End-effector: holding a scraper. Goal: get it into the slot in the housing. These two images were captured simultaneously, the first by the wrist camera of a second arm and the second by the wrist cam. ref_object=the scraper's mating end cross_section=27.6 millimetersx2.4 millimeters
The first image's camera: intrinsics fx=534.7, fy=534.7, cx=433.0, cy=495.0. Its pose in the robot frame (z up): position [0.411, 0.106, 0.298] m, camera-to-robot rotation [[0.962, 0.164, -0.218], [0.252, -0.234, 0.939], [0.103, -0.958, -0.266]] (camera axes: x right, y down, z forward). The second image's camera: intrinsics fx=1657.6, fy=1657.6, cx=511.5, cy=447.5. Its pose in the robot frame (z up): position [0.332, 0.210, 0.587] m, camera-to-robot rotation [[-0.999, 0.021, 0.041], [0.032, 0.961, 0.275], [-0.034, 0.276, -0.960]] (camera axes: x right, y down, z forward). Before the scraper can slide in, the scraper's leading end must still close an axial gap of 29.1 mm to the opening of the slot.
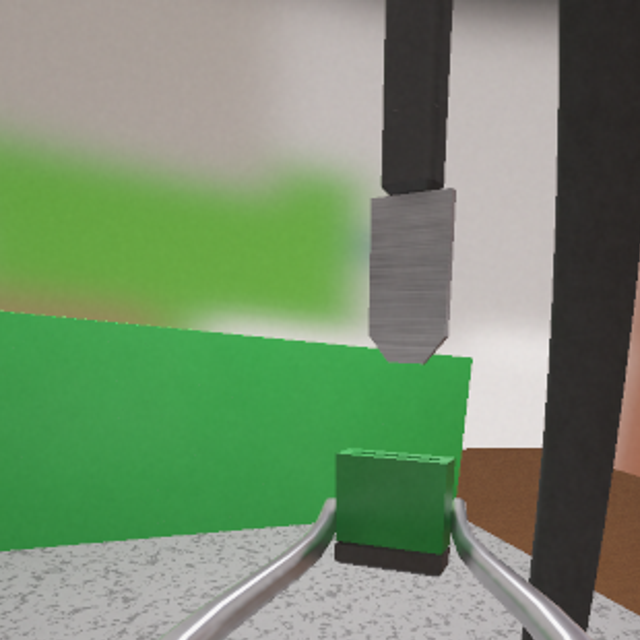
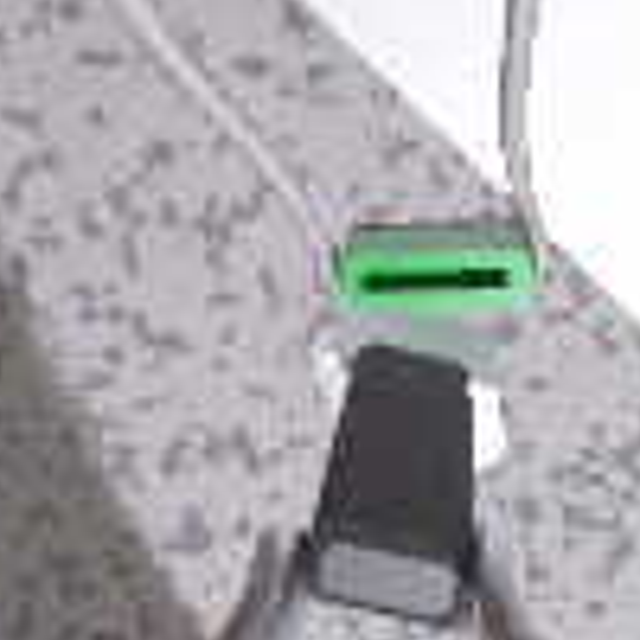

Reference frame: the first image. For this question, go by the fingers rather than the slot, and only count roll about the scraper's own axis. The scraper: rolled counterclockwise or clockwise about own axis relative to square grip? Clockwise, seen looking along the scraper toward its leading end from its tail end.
Clockwise
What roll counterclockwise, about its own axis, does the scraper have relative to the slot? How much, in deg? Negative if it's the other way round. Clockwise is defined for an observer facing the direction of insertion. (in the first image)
-15.5
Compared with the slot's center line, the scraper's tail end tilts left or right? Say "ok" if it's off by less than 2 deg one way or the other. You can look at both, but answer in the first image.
ok
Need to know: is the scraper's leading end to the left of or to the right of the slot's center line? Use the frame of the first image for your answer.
Right
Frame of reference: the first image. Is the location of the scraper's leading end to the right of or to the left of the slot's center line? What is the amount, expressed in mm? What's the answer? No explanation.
2.3 mm right
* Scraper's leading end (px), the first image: (406, 363)
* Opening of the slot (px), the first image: (395, 455)
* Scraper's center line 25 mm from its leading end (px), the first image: (409, 276)
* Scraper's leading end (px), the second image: (418, 313)
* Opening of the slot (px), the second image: (434, 280)
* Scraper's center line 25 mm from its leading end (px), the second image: (415, 345)
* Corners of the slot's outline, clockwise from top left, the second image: (361, 274), (507, 269), (507, 287), (362, 292)
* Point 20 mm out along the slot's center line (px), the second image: (433, 301)
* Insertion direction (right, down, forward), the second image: [-0.03, -0.29, 0.96]
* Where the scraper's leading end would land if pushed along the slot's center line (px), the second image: (422, 281)
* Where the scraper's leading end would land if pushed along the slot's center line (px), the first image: (402, 456)
